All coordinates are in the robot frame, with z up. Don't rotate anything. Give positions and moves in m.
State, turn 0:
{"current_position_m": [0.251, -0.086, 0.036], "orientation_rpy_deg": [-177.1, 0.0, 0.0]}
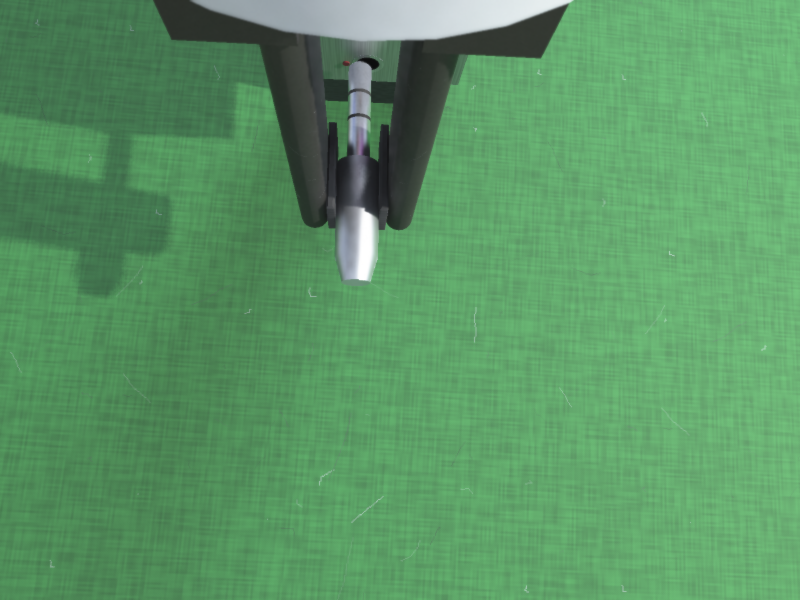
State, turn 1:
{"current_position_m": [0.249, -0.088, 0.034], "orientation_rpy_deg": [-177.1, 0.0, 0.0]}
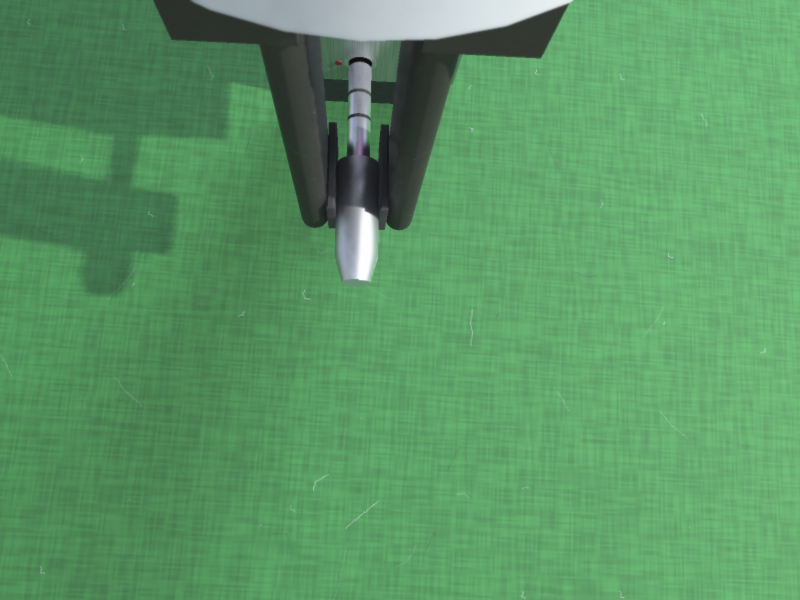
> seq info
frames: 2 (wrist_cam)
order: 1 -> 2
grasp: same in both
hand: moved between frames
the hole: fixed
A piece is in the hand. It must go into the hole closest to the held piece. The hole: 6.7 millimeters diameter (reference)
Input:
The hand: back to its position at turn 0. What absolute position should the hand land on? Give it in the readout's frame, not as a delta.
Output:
[0.251, -0.086, 0.036]

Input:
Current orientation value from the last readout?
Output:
[-177.1, 0.0, 0.0]
